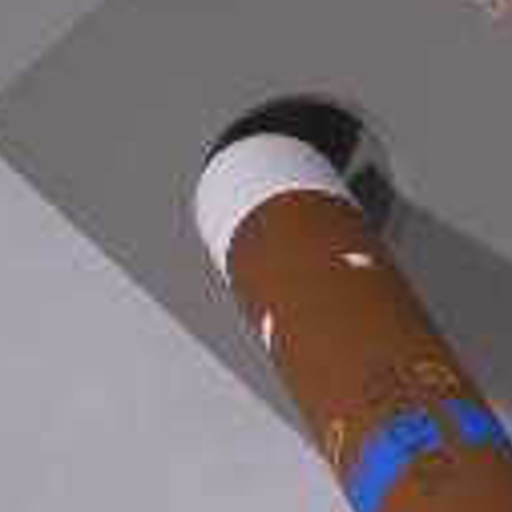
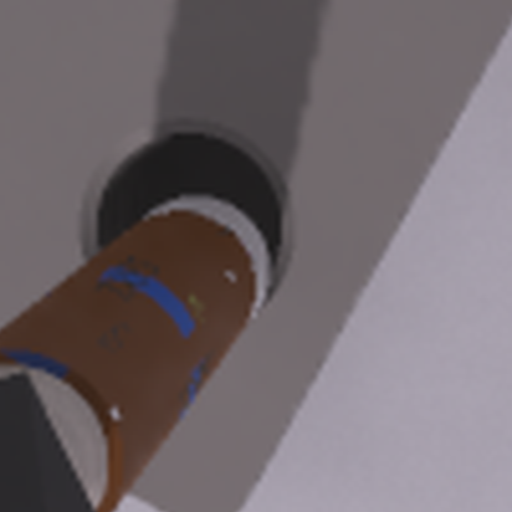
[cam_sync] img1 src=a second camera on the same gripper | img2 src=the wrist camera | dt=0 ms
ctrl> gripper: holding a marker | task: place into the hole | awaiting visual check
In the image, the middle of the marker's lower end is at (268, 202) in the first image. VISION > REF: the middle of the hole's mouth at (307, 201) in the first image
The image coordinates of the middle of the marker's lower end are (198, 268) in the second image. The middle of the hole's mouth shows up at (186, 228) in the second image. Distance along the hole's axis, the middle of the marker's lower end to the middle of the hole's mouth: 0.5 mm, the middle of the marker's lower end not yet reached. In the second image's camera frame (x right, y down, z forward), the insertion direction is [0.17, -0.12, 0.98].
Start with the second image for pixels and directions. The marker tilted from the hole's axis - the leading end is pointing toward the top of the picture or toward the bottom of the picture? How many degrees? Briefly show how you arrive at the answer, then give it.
Leading end at (198, 268)
50 mm back along its center line: (124, 345)
If it were straight, that would be at (118, 321)
The difference has a component of 23.5 px toward the bottom of the picture
At about 10.42 px/mm, that's 23.5 / 10.42 = 2.3 mm
Its rear end leans asin(2.3 / 50) = 3° that way, so its leading end points toward the top of the picture
Answer: 3° up
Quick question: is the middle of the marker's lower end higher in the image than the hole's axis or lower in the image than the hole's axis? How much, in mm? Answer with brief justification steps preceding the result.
Leading end at (198, 268), hole at (186, 228)
Gap along the axis ≈ 0.5 mm
Pushed straight in, it lands at (198, 267)
Its miss has a component of 39.1 px toward the bottom of the picture
Scale that way ≈ 8.61 px/mm
Offset = 39.1 / 8.61 = 4.5 mm
Answer: 4.5 mm lower
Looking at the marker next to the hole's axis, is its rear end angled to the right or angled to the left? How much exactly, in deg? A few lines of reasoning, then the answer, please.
Leading end at (198, 268)
50 mm back along its center line: (124, 345)
If it were straight, that would be at (118, 321)
The difference has a component of 5.8 px to the right
At about 10.34 px/mm, that's 5.8 / 10.34 = 0.6 mm
Its rear end leans asin(0.6 / 50) = 1° that way, so its leading end points to the left
Answer: 1° right
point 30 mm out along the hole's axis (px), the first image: (403, 334)
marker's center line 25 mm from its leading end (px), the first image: (334, 313)
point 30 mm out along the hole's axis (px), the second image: (140, 253)
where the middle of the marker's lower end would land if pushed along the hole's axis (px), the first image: (266, 200)
